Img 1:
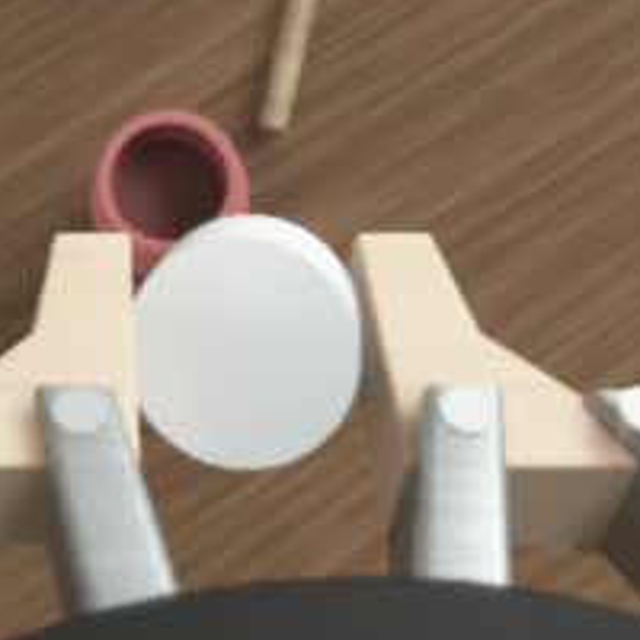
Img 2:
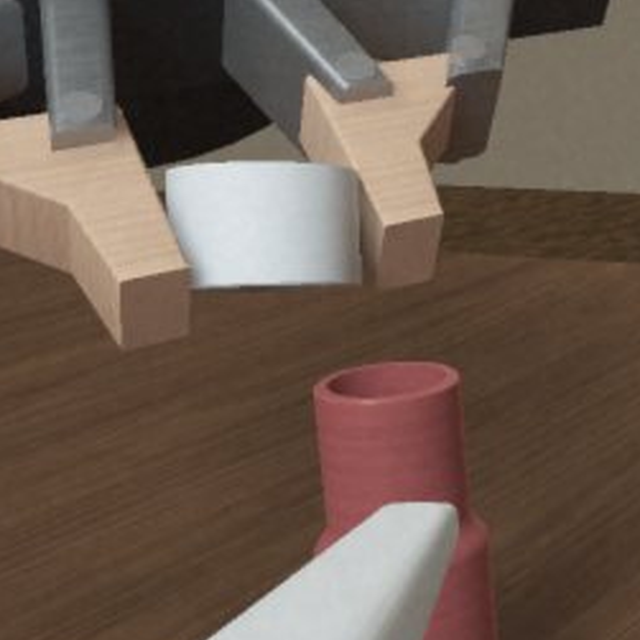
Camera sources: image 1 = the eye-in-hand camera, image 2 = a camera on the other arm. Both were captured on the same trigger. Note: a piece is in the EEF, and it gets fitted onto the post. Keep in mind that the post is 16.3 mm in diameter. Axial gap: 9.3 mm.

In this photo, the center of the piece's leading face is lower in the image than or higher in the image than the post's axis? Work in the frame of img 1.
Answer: Lower
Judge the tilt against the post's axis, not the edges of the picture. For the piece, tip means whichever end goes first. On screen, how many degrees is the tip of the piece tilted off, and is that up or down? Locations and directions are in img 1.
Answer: 12.0°, up
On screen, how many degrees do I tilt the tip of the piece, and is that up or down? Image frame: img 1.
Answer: 12.0°, down
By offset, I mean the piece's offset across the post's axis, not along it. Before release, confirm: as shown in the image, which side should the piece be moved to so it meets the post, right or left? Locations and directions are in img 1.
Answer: Left
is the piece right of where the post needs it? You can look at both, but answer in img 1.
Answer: yes
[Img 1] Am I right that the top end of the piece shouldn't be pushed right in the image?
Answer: No
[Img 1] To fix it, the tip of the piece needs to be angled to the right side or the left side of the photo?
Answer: It needs to be angled to the left side.
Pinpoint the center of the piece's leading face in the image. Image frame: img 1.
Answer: [251, 320]
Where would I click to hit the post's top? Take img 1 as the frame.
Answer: [169, 181]
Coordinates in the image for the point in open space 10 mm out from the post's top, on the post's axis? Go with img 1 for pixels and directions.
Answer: [169, 172]
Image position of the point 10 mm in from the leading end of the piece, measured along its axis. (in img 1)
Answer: [243, 343]
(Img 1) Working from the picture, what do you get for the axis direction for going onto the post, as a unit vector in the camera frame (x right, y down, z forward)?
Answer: [0.07, 0.18, 0.98]
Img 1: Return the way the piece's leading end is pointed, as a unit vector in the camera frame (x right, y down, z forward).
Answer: [0.21, -0.03, 0.98]
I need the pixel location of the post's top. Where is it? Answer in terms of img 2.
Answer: [386, 380]
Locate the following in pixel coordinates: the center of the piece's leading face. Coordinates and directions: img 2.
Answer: [266, 289]
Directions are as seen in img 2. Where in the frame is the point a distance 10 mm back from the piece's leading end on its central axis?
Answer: [264, 204]
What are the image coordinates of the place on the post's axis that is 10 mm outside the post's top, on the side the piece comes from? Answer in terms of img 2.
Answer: [378, 294]
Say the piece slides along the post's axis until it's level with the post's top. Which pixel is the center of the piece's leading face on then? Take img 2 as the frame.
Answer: [274, 365]
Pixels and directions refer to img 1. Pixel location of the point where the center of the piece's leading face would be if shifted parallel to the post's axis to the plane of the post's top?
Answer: [246, 319]
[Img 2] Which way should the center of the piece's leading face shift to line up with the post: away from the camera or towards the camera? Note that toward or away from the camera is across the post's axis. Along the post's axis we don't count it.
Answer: Towards
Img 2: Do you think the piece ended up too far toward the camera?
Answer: No
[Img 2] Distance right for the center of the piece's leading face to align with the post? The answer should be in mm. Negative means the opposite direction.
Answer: 12
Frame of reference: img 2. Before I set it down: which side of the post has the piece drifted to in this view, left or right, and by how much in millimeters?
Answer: Left, 12 millimeters
